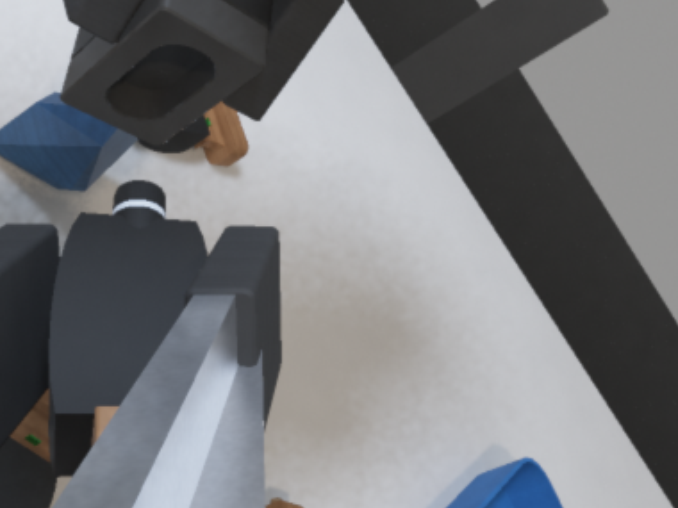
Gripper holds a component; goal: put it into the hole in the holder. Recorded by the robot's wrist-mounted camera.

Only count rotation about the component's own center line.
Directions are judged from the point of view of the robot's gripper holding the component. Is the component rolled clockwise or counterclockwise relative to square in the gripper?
clockwise
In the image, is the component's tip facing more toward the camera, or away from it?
away
